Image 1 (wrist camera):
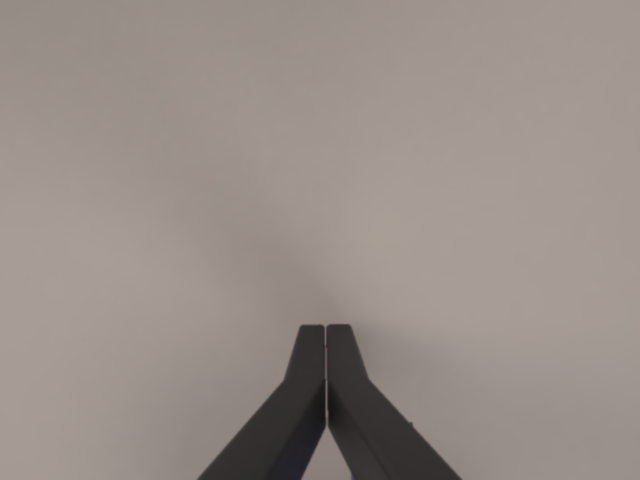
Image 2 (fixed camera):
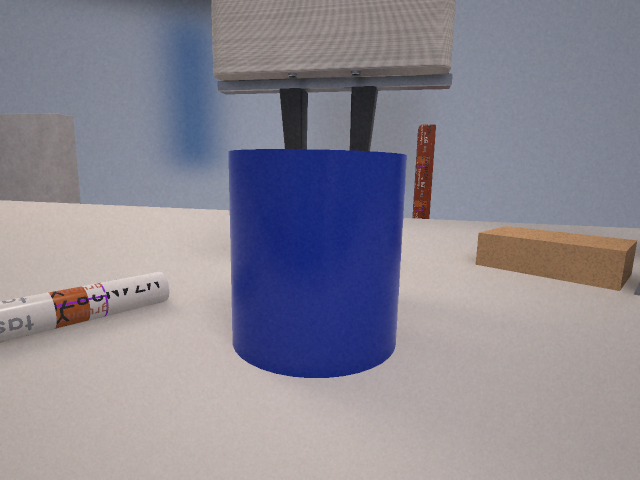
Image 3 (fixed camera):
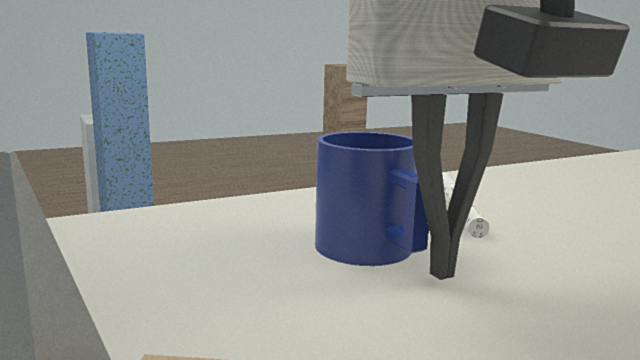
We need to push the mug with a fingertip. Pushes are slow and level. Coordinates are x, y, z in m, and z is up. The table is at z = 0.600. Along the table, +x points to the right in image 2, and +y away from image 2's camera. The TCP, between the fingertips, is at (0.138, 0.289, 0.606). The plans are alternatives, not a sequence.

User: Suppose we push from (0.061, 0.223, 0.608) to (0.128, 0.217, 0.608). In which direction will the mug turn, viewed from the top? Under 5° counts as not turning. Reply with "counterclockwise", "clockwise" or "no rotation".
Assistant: counterclockwise

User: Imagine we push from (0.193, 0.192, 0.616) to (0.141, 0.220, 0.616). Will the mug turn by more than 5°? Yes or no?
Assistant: No

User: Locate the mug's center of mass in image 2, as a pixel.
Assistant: (318, 258)

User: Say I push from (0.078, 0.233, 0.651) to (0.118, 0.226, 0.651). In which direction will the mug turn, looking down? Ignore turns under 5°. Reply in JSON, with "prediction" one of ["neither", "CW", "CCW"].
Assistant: {"prediction": "neither"}

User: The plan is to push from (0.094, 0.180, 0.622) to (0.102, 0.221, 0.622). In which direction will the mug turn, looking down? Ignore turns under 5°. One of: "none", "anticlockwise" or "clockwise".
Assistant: clockwise

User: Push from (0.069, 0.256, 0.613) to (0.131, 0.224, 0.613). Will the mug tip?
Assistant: No
